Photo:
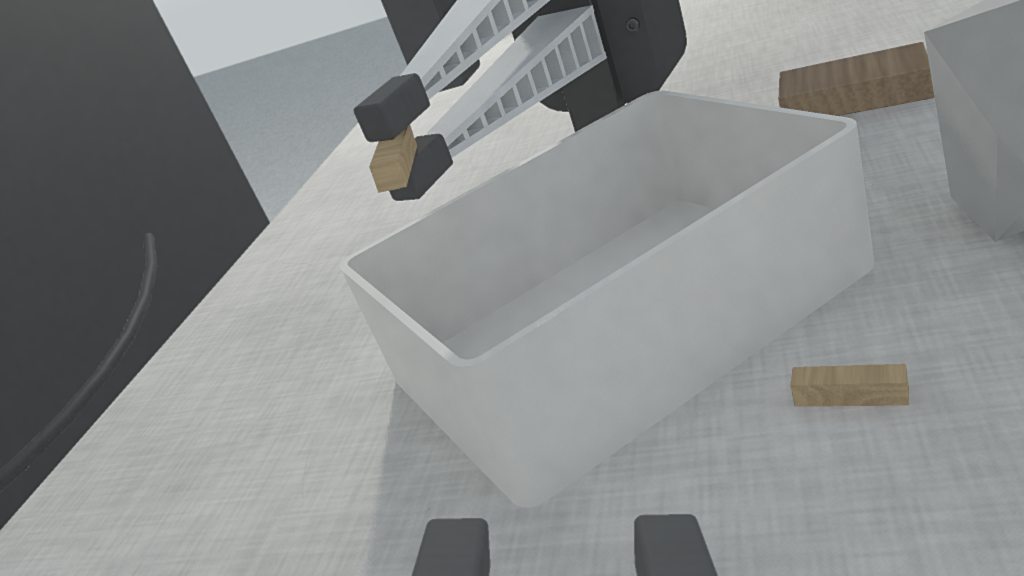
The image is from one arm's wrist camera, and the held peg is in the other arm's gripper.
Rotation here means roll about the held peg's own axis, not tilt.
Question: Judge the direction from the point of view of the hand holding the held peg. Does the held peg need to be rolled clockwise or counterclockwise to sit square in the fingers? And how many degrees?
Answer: 5 deg clockwise
